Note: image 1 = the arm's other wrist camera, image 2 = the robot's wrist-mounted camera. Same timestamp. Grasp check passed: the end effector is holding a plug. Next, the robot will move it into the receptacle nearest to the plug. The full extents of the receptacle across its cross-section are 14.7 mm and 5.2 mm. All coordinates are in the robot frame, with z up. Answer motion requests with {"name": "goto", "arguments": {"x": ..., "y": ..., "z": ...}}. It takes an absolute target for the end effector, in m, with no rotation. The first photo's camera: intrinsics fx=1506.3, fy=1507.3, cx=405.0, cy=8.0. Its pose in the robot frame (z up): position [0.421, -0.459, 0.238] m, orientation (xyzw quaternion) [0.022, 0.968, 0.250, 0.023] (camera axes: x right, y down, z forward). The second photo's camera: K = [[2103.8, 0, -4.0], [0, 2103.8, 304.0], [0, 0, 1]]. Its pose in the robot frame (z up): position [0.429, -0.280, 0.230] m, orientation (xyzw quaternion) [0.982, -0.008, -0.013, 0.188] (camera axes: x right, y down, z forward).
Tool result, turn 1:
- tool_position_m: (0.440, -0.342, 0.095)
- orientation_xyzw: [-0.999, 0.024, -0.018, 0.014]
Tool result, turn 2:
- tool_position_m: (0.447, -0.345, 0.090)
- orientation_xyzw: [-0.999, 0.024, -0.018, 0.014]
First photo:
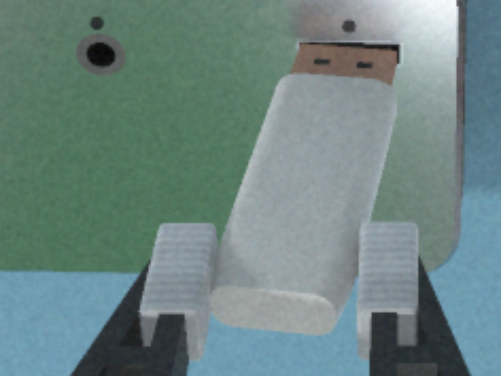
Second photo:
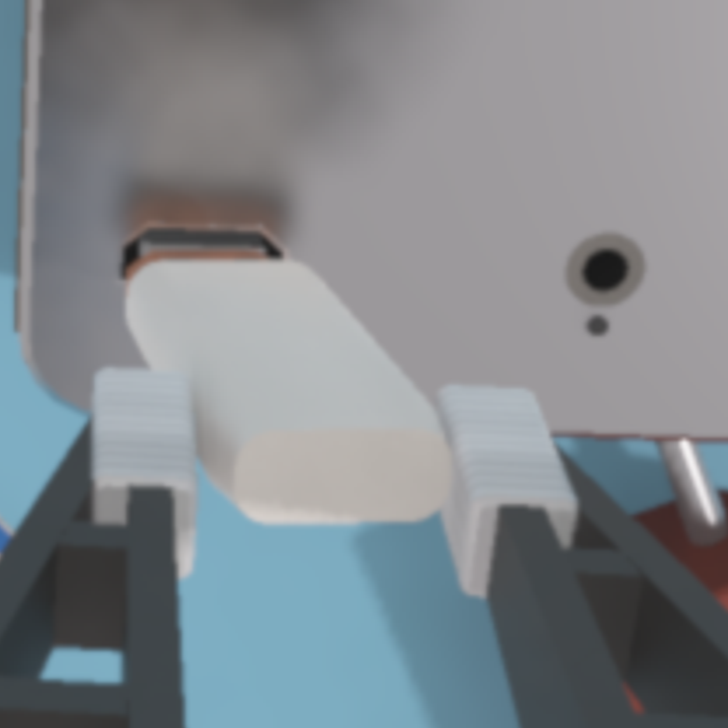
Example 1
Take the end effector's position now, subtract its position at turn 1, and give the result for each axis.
(0.007, -0.003, -0.005)
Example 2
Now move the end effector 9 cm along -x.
{"name": "goto", "arguments": {"x": 0.357, "y": -0.345, "z": 0.090}}
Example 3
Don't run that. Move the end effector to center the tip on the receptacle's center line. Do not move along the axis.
{"name": "goto", "arguments": {"x": 0.447, "y": -0.344, "z": 0.090}}
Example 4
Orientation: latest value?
[-0.999, 0.024, -0.018, 0.014]
